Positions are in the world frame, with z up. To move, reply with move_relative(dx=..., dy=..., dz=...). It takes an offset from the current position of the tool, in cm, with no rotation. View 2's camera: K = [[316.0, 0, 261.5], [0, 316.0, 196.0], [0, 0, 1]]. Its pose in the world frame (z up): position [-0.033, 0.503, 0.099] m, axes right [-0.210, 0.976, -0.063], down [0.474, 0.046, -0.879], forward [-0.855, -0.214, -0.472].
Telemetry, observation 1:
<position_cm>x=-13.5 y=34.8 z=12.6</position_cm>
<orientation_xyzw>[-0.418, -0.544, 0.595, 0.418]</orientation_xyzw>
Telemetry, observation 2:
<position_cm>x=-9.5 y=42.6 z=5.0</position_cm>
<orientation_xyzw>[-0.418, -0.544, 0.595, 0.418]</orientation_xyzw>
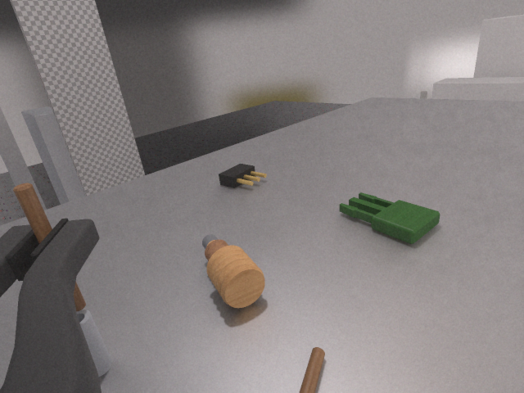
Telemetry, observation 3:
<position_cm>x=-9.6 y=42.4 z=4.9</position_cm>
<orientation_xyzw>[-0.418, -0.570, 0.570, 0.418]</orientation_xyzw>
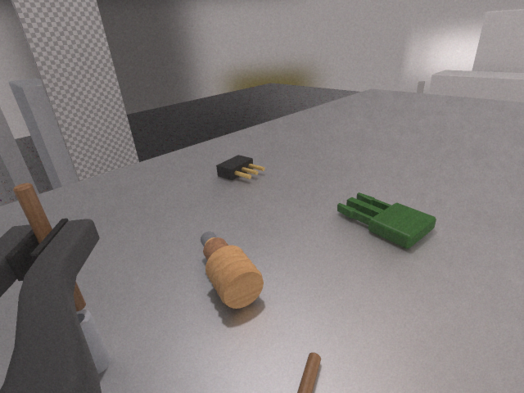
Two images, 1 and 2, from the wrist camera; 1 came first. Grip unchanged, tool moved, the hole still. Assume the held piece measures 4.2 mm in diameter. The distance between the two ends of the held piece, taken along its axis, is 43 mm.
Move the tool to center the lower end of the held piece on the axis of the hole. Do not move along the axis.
move_relative(dx=0.3, dy=0.1, dz=0.0)
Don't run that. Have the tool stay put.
move_relative(dx=0.0, dy=0.0, dz=0.0)
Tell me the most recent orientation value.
[-0.418, -0.570, 0.570, 0.418]
